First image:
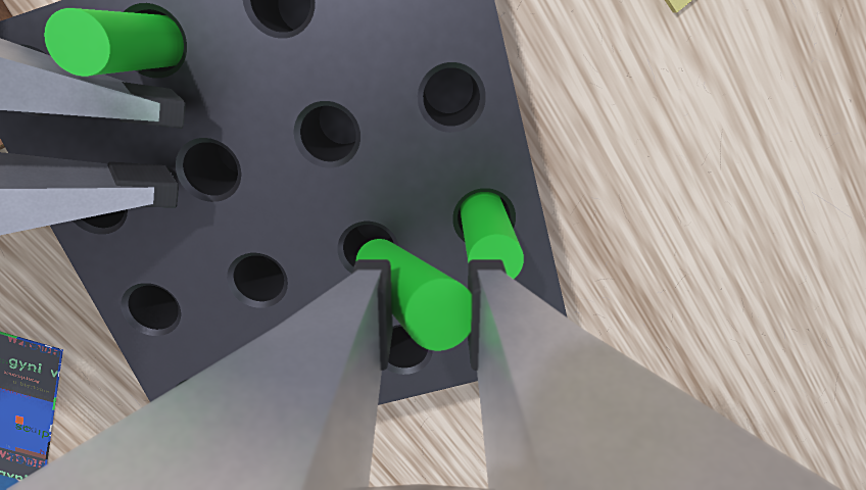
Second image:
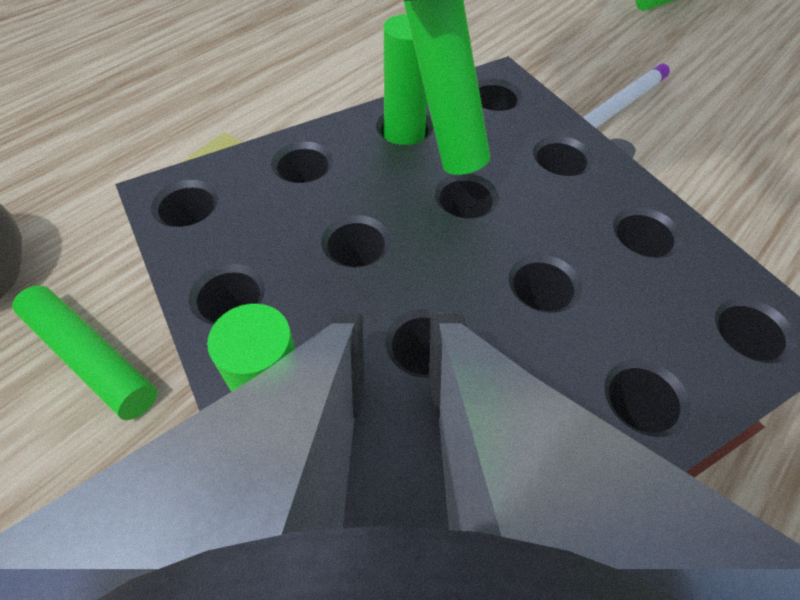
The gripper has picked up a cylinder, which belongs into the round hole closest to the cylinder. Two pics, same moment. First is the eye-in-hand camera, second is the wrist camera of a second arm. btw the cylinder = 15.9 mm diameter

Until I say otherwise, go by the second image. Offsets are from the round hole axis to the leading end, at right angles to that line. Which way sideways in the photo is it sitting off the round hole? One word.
left
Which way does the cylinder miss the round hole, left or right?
left
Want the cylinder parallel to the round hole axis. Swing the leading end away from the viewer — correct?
Yes
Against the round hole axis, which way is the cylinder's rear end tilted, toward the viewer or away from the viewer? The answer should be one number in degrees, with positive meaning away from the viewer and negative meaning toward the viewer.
10
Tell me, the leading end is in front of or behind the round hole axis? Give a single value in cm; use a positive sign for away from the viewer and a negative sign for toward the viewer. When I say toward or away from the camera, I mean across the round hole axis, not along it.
0.4
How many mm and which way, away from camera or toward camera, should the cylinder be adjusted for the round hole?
4 mm toward the camera.
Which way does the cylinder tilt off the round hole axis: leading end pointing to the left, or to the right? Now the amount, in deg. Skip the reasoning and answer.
Right, 18°
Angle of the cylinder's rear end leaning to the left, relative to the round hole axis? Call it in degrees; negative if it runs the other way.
18
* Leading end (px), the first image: (379, 261)
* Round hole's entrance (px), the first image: (368, 250)
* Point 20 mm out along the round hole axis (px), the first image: (361, 272)
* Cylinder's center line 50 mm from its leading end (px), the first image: (414, 292)
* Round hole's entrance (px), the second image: (466, 195)
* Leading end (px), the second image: (466, 161)
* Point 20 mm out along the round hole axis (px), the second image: (474, 148)
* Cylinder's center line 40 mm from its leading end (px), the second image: (440, 36)
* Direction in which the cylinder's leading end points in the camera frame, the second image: [0.26, 0.71, 0.65]
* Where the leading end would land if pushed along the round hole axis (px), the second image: (462, 185)
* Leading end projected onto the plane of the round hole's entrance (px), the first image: (381, 250)
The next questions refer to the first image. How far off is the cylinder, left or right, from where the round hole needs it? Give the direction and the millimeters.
5 mm right
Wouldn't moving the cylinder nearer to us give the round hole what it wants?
No
